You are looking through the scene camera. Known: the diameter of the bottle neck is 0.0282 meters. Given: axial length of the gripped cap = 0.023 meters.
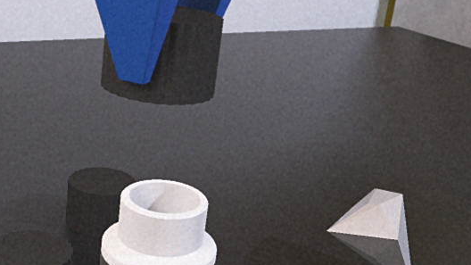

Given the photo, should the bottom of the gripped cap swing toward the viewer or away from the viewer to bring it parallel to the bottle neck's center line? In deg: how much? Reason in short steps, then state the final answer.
If it were straight, the gripped cap would be seen about 73° from end-on
It's seen about 75° from end-on
Its back end leans 75 - 73 = 2° away from the viewer, so its bottom points toward the viewer
So: Away, 2°
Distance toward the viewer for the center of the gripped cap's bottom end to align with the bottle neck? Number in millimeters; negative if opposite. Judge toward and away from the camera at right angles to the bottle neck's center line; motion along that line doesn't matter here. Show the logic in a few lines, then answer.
Bottom at (157, 88), bottle neck at (164, 197)
Gap along the axis ≈ 38.0 mm
Pushed straight on, it lands at (145, 204)
Its miss has a component of 9.1 px toward the viewer
Scale that way ≈ 1.36 px/mm
Offset = 9.1 / 1.36 = 6.7 mm
So: -6.7
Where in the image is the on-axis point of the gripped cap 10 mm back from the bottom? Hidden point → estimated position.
(161, 55)
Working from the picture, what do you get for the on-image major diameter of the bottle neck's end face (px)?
84 px
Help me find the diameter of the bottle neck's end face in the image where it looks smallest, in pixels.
36 px
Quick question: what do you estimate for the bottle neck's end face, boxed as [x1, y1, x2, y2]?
[123, 179, 206, 216]
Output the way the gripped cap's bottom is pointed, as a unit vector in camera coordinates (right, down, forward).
[-0.12, 0.95, 0.29]
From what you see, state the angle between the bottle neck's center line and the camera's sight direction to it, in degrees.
65°
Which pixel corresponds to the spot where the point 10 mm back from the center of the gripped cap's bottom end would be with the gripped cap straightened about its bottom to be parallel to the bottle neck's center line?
(161, 55)
